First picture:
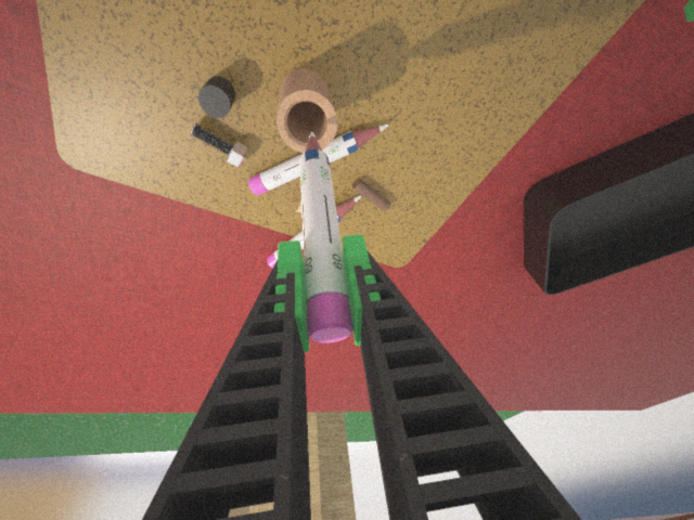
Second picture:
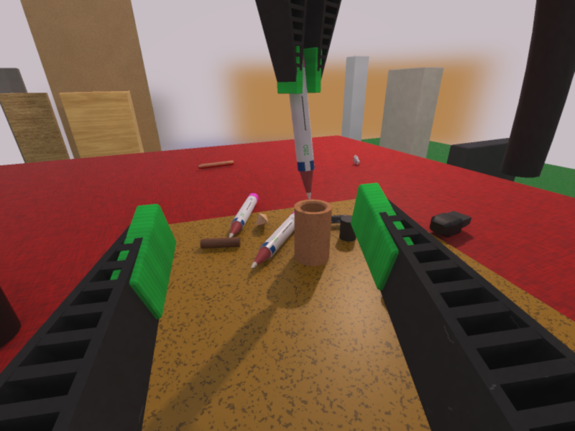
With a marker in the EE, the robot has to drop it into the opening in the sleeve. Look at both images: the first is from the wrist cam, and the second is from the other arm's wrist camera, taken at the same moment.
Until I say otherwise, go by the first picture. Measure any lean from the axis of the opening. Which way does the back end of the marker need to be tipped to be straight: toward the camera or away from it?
The back end needs to be tipped toward the camera.
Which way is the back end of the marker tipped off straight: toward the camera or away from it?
The back end is tipped away from the camera.
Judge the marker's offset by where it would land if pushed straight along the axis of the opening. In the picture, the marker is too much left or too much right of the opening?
Too much right
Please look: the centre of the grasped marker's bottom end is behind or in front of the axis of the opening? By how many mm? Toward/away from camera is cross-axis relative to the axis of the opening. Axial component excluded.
2.6 mm behind
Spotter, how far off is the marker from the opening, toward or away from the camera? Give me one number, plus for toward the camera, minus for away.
-2.6 mm
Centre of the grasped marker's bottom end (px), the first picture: (311, 133)
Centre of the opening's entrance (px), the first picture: (307, 124)
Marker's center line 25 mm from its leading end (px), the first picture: (314, 161)
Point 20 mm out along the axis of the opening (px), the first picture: (308, 138)
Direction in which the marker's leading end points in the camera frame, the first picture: [-0.12, -0.80, 0.58]
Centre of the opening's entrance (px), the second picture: (312, 206)
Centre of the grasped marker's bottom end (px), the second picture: (309, 199)
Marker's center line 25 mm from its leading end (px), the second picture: (306, 170)
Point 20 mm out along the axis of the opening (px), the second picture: (313, 184)
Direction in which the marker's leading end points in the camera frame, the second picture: [0.13, 0.94, 0.31]
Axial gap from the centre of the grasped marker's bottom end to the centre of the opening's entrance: 6.3 mm
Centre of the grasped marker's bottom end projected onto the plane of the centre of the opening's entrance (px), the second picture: (309, 206)
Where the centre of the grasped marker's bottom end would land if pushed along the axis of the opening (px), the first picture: (311, 128)
